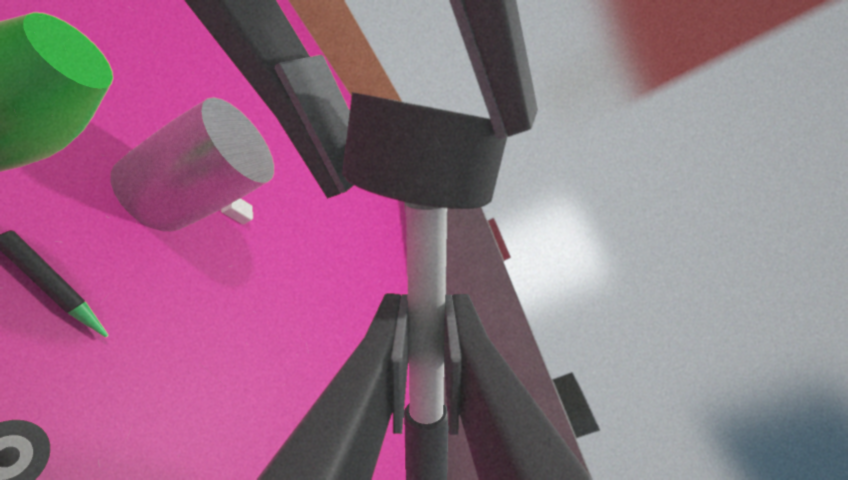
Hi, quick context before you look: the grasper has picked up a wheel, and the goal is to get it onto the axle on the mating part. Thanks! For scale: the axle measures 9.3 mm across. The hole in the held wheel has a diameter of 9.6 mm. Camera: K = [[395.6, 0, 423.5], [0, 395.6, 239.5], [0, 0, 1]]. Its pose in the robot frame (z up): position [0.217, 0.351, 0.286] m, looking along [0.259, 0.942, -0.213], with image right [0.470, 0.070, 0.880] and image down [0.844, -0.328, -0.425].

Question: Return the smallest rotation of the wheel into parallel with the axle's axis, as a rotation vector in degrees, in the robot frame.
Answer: [0, -10, 1]
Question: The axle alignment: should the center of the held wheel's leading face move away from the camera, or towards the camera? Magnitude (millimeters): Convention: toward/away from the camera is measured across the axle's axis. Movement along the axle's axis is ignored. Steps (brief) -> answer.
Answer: Leading end at [417, 187], axle at [426, 204]
Gap along the axis ≈ 3.2 mm
Pushed straight on, it lands at [417, 200]
Its miss has a component of 4.2 px away from the camera
Scale that way ≈ 1.02 px/mm
Offset = 4.2 / 1.02 = 4.1 mm
=> towards, 4.1 mm
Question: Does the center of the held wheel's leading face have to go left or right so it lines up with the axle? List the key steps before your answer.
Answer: Leading end at [417, 187], axle at [426, 204]
Gap along the axis ≈ 3.2 mm
Pushed straight on, it lands at [417, 200]
Its miss has a component of 8.6 px left
Scale that way ≈ 4.28 px/mm
Offset = 8.6 / 4.28 = 2.0 mm
=> right
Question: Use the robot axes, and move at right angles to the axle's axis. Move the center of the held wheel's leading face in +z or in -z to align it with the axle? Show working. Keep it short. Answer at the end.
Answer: Move right ≈ 2.0 mm, along [0.47, 0.08, 0.88]
Move away from the camera ≈ -4.1 mm, along [-0.04, 1.00, -0.07]
z: 2.0 × 0.88 + -4.1 × -0.07 = 2.0 mm
=> +z
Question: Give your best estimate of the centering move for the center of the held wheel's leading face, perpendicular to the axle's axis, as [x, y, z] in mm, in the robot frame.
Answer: [1.1, -3.9, 2.0]
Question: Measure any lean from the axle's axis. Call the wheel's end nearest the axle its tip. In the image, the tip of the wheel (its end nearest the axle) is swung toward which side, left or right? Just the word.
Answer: left
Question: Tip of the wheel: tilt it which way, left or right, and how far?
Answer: 10° to the right
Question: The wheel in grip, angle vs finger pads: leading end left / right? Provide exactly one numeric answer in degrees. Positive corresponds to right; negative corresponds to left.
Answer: -30
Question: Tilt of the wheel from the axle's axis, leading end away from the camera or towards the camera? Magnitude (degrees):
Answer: 0°
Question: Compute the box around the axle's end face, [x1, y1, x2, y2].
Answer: [406, 199, 446, 209]
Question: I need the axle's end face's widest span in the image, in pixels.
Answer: 41 px
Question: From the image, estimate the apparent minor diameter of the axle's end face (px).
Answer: 10 px
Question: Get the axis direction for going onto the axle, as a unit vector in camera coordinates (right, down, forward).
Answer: [0.00, 0.94, 0.33]
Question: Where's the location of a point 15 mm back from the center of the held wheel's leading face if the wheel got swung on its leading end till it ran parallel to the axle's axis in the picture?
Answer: [417, 120]
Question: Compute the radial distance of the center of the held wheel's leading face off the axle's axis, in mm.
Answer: 4.5 mm
